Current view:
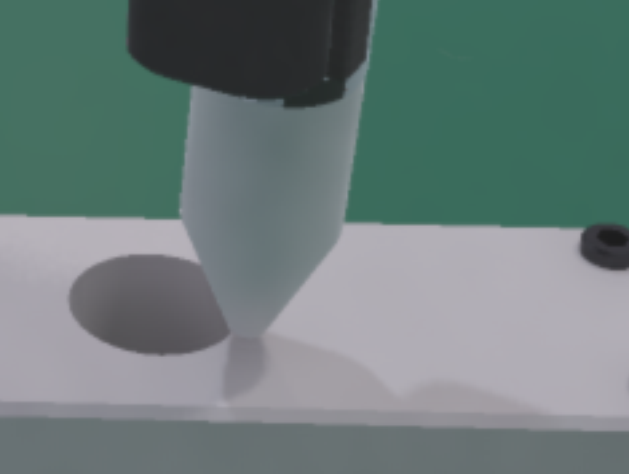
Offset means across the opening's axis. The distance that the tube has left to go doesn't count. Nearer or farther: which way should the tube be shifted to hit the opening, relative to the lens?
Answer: Farther
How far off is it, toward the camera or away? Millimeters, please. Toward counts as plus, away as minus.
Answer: +3.9 mm
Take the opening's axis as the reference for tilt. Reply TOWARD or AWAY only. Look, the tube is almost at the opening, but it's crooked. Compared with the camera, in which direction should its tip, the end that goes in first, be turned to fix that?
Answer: TOWARD
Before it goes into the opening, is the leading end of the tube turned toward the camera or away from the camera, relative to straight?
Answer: away
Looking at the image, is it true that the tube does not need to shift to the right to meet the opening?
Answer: Yes
